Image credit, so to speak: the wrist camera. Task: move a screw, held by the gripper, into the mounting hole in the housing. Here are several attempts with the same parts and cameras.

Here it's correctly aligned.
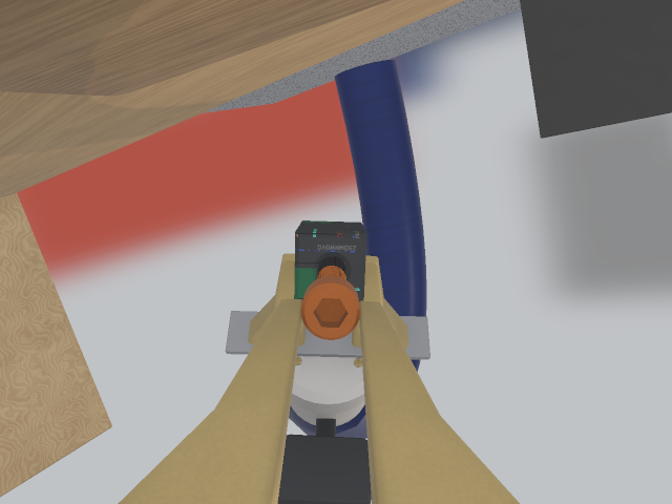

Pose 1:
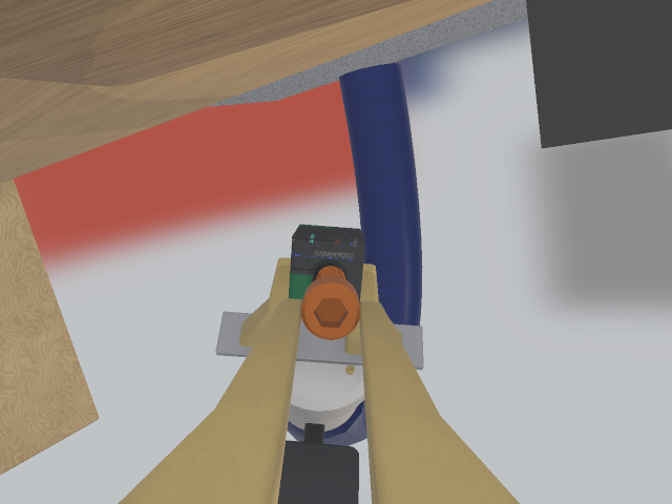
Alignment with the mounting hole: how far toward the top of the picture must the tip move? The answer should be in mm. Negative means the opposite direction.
-2
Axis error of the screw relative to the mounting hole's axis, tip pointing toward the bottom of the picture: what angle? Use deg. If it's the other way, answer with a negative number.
0
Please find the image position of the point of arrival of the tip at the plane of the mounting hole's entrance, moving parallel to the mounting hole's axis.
(331, 273)
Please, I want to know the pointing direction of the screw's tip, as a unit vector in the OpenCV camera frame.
[-0.01, -0.17, 0.99]

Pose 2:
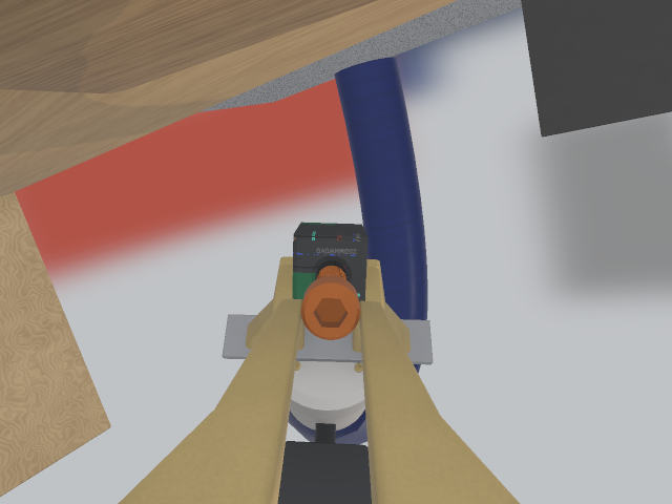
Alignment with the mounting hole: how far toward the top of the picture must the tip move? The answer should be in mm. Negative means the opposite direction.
0
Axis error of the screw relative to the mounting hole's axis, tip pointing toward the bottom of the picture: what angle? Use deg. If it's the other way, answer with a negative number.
0
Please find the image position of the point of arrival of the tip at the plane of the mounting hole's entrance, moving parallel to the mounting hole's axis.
(331, 275)
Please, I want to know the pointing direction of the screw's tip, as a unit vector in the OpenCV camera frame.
[0.00, -0.18, 0.98]

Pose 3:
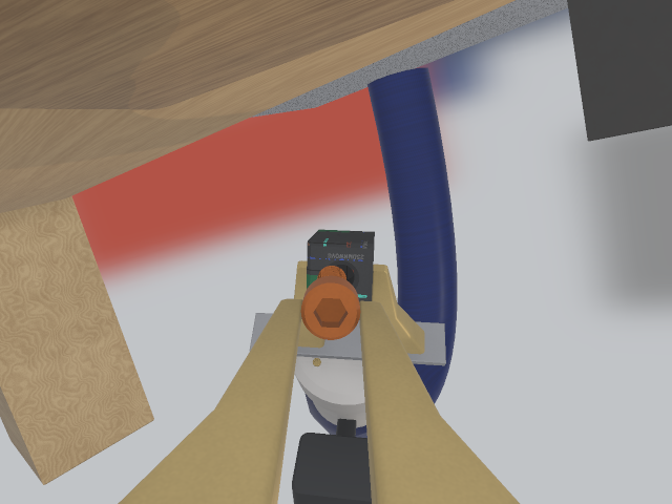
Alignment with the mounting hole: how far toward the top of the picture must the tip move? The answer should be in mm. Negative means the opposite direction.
-5
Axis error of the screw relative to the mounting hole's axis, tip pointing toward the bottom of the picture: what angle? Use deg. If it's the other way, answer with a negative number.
0
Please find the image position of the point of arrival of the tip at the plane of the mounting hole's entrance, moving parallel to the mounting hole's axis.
(337, 265)
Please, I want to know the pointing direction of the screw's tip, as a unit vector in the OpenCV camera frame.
[0.00, -0.18, 0.98]

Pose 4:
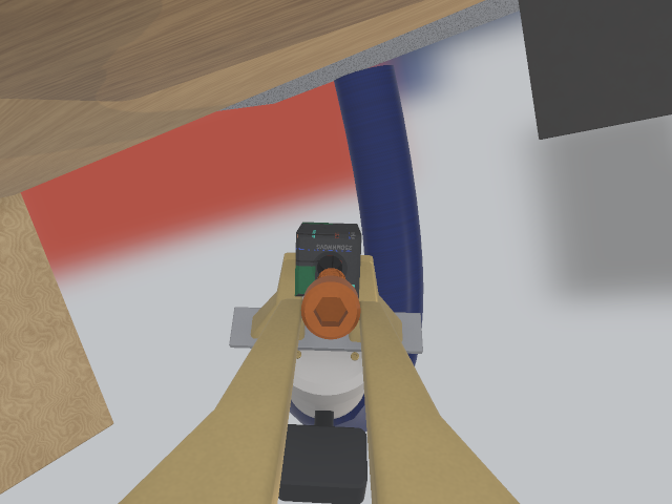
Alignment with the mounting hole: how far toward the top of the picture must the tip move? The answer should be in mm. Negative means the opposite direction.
-1
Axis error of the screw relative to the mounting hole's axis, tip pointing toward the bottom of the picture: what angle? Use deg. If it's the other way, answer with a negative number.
+2
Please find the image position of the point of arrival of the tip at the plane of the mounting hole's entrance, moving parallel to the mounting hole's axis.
(332, 265)
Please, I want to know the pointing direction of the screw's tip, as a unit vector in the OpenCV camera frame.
[-0.01, -0.14, 0.99]

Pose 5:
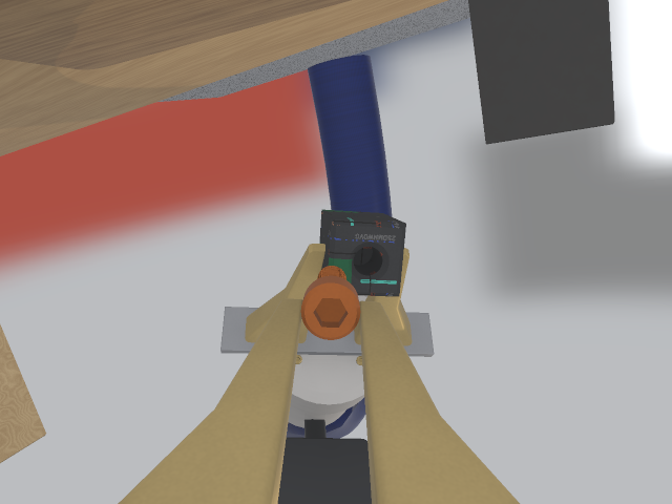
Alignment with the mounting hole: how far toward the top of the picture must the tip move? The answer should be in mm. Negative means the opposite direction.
+5
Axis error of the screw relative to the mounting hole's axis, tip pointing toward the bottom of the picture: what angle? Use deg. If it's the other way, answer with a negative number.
0
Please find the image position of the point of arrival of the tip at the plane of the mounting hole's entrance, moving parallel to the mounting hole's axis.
(331, 278)
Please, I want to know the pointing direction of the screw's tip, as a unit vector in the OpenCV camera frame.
[0.00, -0.18, 0.98]

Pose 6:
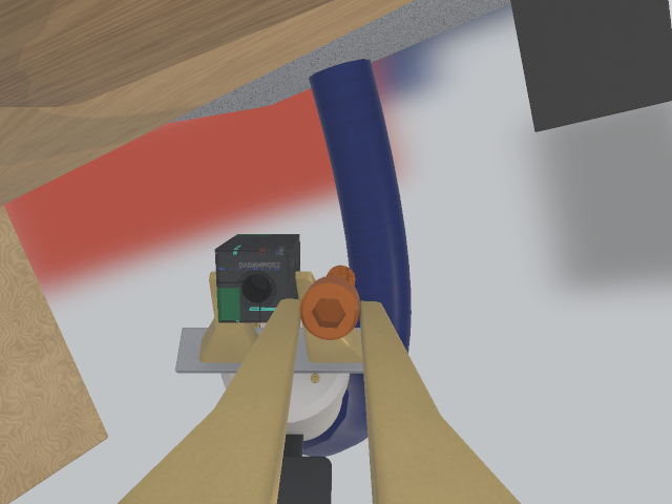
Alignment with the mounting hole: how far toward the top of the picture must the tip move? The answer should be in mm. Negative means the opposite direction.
-4
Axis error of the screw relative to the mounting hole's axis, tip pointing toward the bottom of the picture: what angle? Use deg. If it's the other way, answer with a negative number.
0
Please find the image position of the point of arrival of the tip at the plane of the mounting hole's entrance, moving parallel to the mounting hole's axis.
(340, 278)
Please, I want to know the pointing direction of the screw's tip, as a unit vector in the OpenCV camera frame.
[0.10, -0.18, 0.98]
